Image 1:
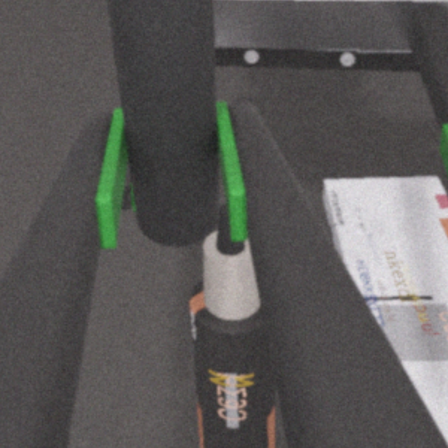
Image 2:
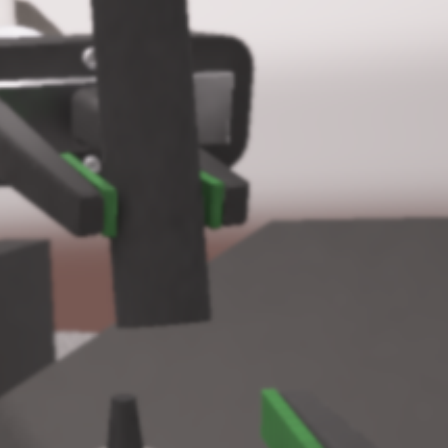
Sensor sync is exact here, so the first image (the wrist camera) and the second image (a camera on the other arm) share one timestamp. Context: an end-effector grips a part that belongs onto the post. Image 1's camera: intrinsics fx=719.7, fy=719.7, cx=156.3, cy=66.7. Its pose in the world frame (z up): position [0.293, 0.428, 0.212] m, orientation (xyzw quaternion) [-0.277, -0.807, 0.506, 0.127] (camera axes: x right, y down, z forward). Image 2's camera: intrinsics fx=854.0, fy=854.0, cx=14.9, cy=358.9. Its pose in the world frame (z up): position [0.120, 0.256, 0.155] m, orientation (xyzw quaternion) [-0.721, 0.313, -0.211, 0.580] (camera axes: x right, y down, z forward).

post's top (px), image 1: (229, 208)
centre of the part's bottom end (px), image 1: (177, 214)
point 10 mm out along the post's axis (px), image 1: (227, 168)
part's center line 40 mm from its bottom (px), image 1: (163, 40)
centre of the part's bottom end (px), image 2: (163, 324)
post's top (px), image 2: (123, 397)
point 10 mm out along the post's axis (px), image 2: (121, 333)
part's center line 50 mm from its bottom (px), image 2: (139, 16)
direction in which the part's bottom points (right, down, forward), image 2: [0.09, 0.99, 0.06]
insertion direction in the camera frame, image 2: [0.06, 0.97, 0.24]
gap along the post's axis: 8 mm
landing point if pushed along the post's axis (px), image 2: (164, 373)
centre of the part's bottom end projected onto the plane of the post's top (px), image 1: (180, 248)
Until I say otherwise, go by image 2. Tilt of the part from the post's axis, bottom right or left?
right
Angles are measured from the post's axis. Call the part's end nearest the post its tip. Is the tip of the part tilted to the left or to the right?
The tip is tilted to the right.
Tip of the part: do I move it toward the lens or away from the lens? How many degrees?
Away from the lens, 10.1°
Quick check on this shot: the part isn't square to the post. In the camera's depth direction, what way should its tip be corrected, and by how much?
Away from the camera, 10.1°
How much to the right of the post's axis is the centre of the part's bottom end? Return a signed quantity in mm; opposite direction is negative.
7
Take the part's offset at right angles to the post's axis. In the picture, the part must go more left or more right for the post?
More left
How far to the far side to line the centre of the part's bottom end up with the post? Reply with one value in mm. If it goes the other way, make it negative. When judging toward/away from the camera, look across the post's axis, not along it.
-14
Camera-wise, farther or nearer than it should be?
Farther
